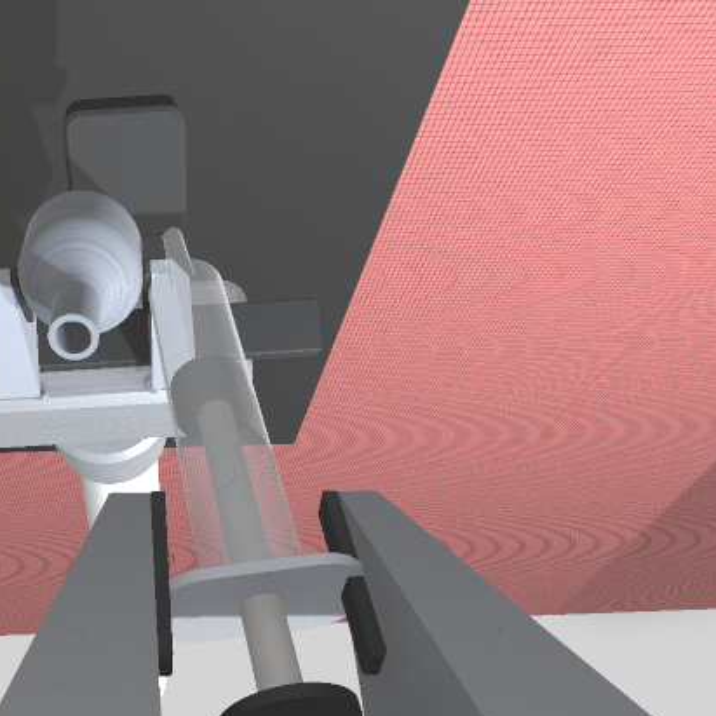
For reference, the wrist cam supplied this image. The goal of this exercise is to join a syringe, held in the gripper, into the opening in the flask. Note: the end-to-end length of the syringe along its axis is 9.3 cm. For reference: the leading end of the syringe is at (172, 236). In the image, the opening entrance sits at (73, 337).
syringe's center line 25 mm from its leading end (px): (193, 322)
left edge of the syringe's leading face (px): (163, 236)
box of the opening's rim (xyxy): [55, 320, 91, 353]
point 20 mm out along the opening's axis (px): (67, 389)
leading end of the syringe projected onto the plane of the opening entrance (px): (170, 220)
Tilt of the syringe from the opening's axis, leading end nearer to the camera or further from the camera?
nearer
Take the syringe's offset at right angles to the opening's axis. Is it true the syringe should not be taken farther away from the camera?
No
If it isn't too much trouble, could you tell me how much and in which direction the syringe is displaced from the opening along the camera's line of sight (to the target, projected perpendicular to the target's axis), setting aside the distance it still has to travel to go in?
25.0 mm toward the camera
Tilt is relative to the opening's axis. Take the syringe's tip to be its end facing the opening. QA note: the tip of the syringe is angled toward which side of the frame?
Left
